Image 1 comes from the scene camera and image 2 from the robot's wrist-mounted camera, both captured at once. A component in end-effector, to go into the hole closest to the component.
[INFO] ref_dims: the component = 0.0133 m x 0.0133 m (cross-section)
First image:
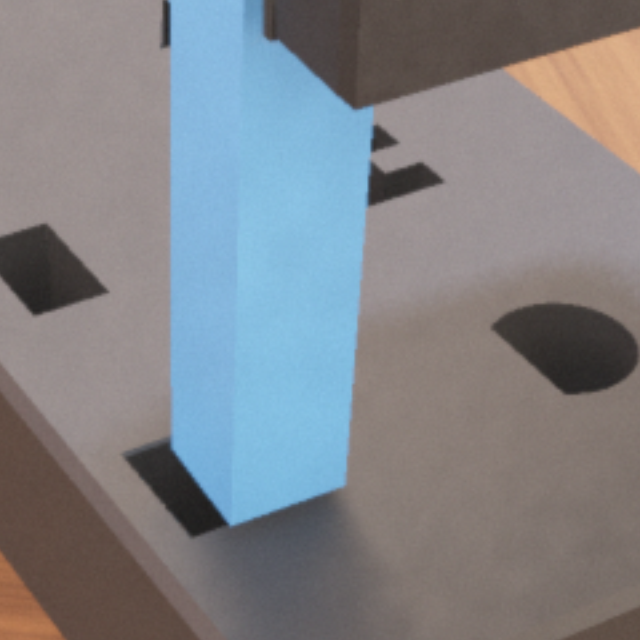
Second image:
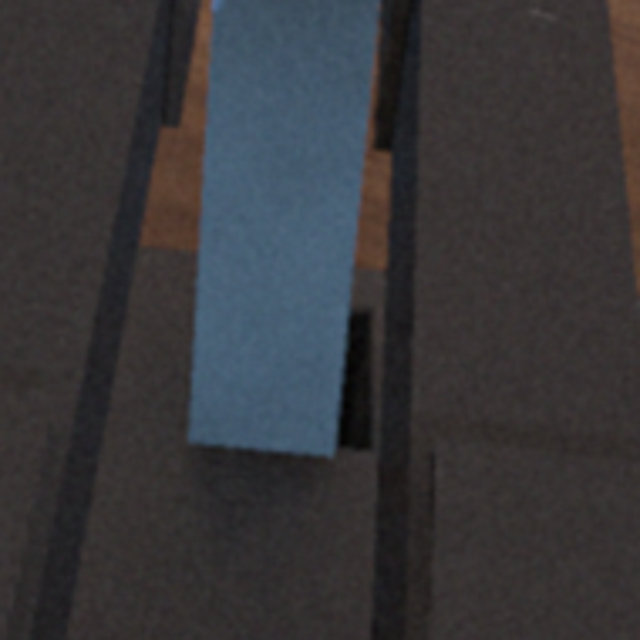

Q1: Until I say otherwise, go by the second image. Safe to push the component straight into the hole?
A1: No. Swing the component's upper end 3 degrees right, pivoting on its lower end. Shift the component 2.3 mm right and 3.2 mm farther from the camera. Then push it straight in.
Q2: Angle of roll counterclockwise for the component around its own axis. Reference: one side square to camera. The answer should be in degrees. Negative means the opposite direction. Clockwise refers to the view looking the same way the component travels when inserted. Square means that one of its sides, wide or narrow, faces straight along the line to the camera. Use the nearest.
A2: -1
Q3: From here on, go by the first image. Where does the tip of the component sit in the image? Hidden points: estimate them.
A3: [257, 472]
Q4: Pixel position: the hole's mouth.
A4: [220, 471]
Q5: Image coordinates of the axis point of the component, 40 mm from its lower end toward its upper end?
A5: [268, 147]
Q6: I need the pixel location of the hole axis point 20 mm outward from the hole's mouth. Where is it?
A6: [220, 314]
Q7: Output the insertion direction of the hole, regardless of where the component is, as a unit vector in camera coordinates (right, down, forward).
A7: [0.00, 0.73, 0.69]
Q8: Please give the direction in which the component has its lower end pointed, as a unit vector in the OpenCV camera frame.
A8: [-0.01, 0.69, 0.72]
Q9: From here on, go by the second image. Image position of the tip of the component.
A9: [267, 390]
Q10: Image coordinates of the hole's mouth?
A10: [295, 368]
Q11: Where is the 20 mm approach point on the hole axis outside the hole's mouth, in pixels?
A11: [319, 221]
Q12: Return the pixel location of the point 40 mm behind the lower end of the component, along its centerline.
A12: [292, 70]
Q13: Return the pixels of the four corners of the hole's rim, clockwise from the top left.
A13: [225, 294], [372, 309], [370, 448], [212, 432]
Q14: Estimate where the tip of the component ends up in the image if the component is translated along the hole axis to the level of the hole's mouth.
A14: [266, 394]
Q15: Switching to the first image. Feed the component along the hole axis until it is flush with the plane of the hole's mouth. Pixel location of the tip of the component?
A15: [257, 476]
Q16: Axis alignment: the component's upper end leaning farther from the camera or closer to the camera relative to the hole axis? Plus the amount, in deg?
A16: closer, 3 degrees
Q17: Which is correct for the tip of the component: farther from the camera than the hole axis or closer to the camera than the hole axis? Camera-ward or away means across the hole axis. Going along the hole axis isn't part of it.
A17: closer
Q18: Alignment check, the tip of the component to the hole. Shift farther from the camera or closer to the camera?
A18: farther
